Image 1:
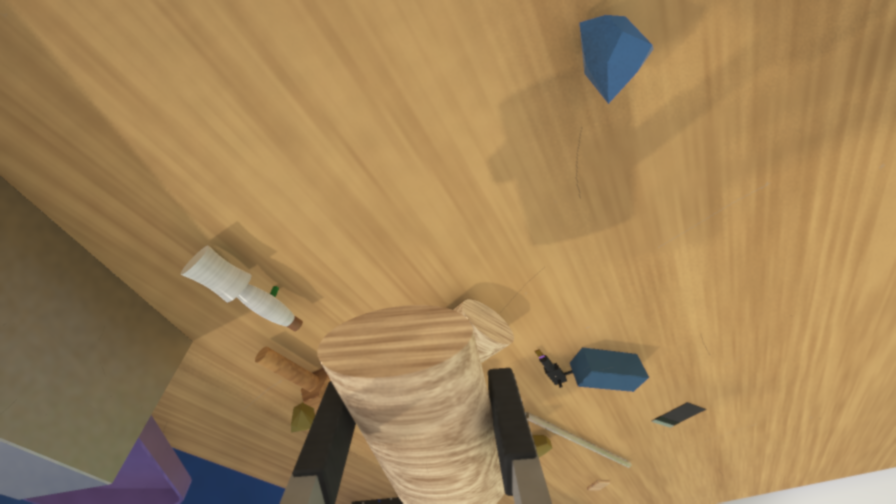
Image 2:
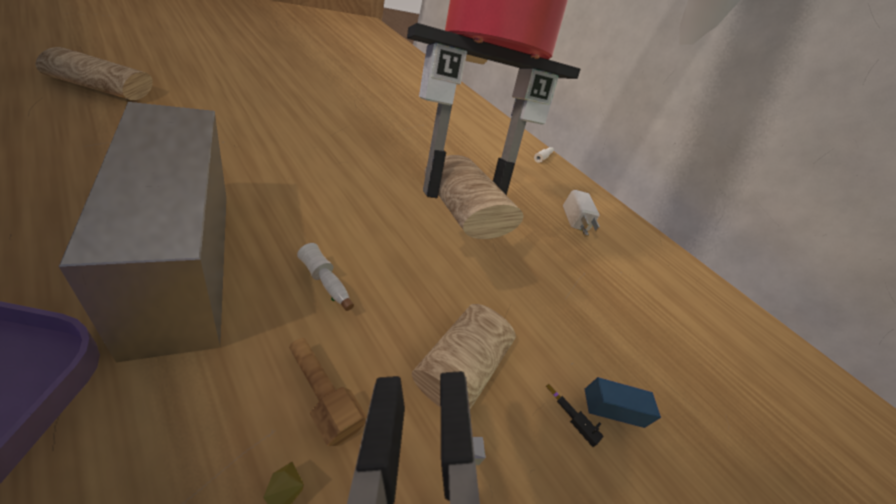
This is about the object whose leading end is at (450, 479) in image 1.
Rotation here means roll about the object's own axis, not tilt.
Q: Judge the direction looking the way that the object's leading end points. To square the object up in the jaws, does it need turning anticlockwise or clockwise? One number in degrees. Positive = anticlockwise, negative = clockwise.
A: +8
